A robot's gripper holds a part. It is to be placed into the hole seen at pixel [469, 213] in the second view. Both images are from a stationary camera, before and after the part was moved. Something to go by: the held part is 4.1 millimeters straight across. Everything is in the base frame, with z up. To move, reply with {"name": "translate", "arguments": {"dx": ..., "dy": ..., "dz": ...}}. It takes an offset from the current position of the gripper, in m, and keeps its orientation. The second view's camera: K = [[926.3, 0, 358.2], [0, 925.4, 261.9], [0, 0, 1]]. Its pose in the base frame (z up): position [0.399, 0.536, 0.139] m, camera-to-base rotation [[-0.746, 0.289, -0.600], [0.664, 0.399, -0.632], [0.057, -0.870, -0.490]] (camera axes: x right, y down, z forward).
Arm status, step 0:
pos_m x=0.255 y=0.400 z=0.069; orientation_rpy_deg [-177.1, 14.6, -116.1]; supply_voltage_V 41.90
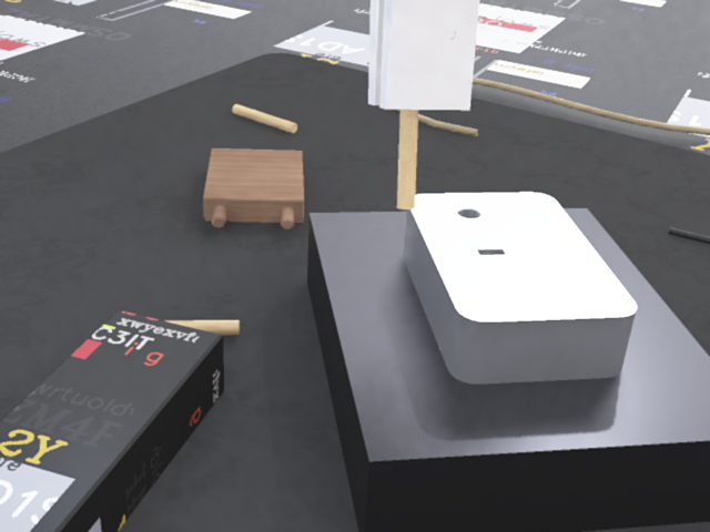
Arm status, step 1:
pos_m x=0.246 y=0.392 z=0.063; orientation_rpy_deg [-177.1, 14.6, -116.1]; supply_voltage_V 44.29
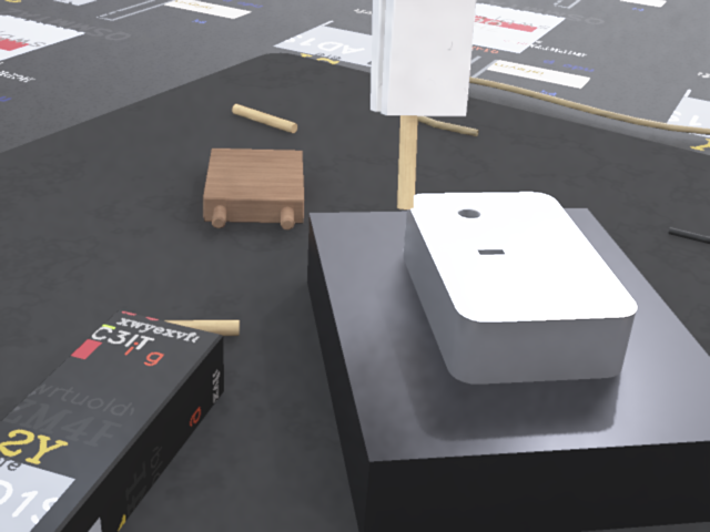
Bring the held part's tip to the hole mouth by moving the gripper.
{"name": "translate", "arguments": {"dx": -0.016, "dy": 0.007, "dz": -0.003}}

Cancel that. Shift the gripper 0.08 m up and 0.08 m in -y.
{"name": "translate", "arguments": {"dx": 0.000, "dy": -0.080, "dz": 0.080}}

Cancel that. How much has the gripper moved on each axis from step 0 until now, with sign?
x=-0.009 y=-0.008 z=-0.006
